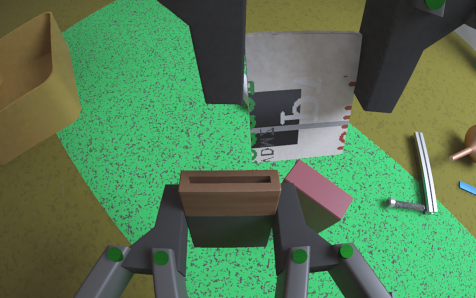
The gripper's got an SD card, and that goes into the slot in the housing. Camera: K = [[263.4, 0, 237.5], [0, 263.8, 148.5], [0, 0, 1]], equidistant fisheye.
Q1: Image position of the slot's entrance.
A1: (229, 179)

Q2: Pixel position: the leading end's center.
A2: (297, 156)

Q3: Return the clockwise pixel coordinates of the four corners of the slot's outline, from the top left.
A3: (188, 176), (270, 175), (271, 182), (187, 183)

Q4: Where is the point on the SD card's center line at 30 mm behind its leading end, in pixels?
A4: (305, 41)

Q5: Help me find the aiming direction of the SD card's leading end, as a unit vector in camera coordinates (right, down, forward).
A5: [0.07, 0.77, 0.64]

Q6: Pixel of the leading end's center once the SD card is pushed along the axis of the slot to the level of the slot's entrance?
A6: (289, 186)

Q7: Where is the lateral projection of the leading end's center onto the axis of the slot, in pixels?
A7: (229, 148)

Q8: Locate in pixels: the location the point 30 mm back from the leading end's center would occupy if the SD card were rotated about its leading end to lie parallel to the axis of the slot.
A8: (322, 46)

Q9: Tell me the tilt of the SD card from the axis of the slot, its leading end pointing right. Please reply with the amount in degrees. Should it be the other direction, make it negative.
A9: 6

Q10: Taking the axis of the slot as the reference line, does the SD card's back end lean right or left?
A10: left

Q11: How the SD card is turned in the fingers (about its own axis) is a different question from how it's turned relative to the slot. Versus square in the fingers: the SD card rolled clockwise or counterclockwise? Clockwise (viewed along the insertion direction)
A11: counterclockwise

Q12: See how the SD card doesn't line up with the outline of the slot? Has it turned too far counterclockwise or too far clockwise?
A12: counterclockwise

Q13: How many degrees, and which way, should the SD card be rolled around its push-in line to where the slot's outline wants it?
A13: 2° clockwise.

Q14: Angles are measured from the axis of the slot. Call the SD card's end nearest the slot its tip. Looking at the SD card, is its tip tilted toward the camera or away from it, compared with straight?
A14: toward
